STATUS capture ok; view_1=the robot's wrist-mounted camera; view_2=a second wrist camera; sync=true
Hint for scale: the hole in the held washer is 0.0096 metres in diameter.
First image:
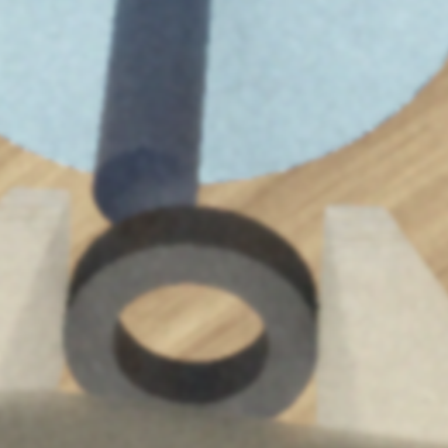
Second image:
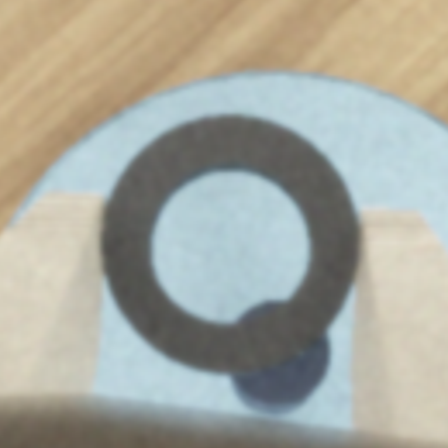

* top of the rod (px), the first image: [144, 192]
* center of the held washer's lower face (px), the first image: [193, 301]
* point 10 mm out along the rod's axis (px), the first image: [134, 295]
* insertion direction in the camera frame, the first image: [0.07, -0.62, 0.78]
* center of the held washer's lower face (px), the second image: [230, 249]
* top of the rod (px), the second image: [278, 352]
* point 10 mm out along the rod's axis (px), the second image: [280, 343]
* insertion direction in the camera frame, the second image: [0.04, 0.09, 0.99]
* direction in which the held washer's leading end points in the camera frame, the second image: [0.04, 0.09, 0.99]
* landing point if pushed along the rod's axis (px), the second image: [230, 253]
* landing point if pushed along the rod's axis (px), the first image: [195, 271]
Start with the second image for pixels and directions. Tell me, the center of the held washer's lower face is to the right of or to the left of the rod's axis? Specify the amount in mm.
left, 2.9 mm
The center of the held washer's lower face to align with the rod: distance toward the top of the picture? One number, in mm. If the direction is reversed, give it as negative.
-6.2
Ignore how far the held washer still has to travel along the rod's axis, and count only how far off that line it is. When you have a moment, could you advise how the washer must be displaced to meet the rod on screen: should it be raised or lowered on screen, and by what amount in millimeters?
Lowered, 6.2 mm
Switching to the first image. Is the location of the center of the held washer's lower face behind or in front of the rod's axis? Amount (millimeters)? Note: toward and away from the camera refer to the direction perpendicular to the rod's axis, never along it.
behind, 5.9 mm
